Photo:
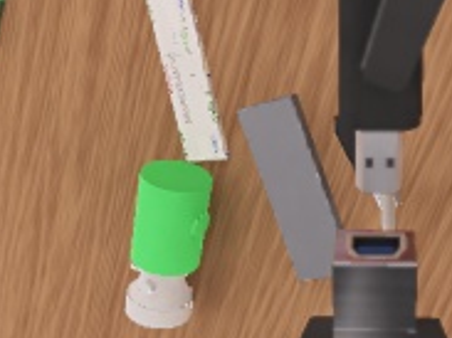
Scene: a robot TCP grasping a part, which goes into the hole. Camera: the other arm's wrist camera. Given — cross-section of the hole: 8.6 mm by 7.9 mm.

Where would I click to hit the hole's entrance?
[375, 245]
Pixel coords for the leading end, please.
[378, 185]
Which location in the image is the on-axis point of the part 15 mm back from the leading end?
[380, 103]
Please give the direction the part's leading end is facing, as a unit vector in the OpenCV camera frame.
[-0.03, 0.92, 0.38]
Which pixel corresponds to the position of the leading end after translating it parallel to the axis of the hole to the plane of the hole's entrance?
[377, 241]
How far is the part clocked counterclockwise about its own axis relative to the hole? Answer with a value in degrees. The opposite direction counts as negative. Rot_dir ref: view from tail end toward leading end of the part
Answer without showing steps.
2
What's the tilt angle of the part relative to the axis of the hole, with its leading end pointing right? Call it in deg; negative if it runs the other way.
0
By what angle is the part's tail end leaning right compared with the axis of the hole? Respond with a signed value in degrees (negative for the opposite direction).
0
